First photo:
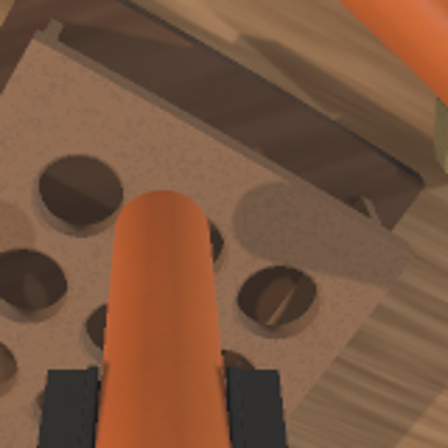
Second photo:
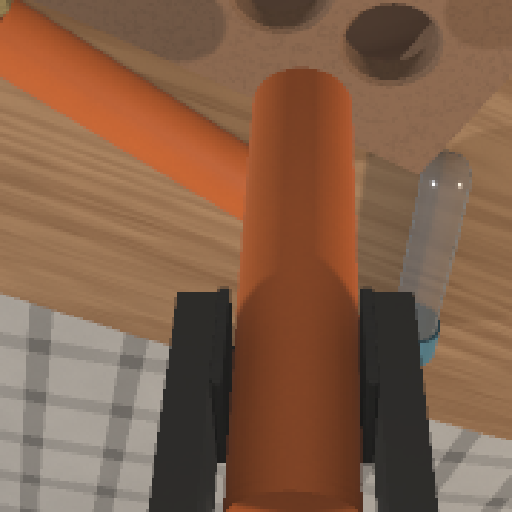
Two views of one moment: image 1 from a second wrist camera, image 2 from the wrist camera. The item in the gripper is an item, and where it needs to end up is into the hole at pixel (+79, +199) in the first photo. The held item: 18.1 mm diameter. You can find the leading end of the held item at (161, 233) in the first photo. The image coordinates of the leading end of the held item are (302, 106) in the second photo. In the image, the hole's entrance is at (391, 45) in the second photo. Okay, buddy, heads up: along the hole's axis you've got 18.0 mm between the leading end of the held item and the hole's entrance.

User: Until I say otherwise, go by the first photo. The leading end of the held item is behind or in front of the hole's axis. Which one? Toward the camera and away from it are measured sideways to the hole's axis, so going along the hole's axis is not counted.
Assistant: In front
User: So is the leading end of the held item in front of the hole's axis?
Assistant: Yes
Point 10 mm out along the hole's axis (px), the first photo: (75, 219)
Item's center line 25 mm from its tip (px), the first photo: (162, 297)
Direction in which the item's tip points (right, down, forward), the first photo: [-0.01, -0.48, 0.88]
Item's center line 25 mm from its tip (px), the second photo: (299, 204)
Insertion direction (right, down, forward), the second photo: [0.00, -0.71, 0.70]
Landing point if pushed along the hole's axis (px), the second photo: (302, 47)
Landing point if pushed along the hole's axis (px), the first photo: (162, 195)
